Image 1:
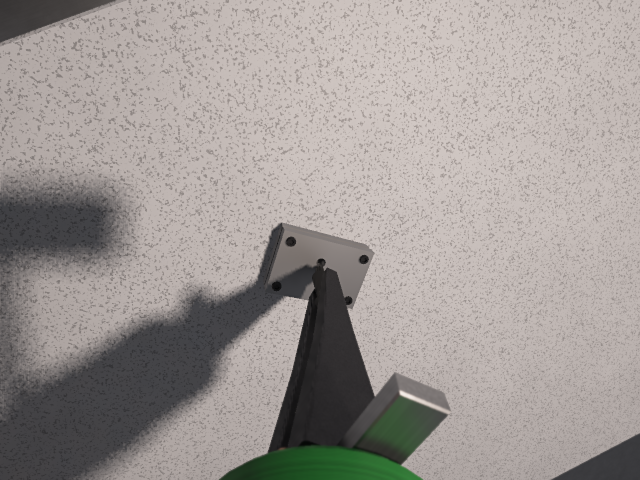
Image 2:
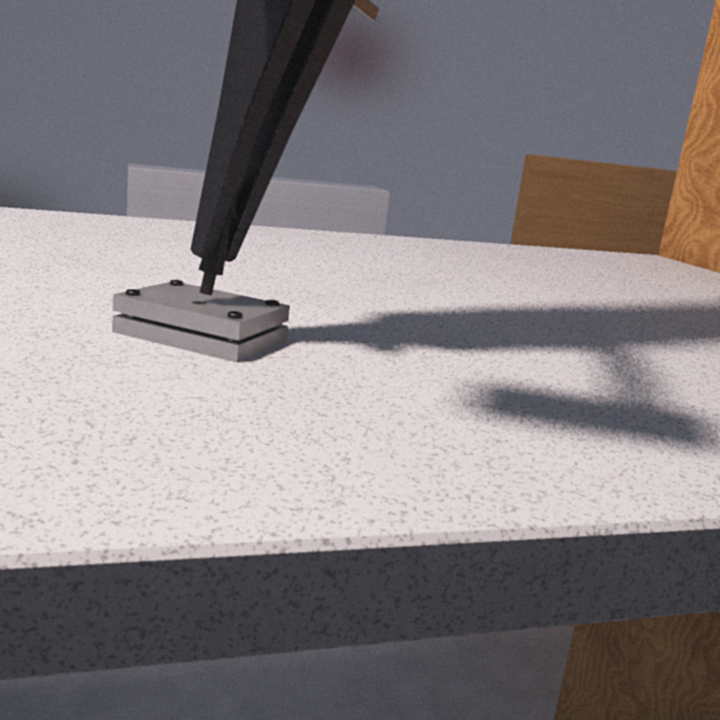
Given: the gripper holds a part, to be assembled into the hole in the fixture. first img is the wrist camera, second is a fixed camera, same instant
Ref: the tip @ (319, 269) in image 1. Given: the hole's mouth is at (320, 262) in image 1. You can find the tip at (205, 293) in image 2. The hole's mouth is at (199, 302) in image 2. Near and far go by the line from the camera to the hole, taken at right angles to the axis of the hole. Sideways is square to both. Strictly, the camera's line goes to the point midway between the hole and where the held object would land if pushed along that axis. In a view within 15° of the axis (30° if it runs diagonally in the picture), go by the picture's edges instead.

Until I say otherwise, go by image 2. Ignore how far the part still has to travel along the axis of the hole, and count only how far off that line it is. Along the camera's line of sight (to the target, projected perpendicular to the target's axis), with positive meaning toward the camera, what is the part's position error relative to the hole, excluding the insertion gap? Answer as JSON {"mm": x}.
{"mm": -2.3}

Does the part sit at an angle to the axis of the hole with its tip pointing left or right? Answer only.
left

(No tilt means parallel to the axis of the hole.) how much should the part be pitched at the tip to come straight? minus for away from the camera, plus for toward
-4°

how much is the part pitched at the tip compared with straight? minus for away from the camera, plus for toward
+4°
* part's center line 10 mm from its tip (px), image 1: (321, 278)
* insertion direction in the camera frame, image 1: [-0.22, -0.33, 0.92]
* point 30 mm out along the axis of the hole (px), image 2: (203, 227)
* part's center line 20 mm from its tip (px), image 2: (216, 245)
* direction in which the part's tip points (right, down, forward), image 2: [-0.26, 0.95, 0.18]
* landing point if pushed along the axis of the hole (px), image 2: (205, 301)
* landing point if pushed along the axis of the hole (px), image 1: (318, 267)

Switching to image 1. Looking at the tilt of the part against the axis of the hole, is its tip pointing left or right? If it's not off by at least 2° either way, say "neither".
right

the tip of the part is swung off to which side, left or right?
right
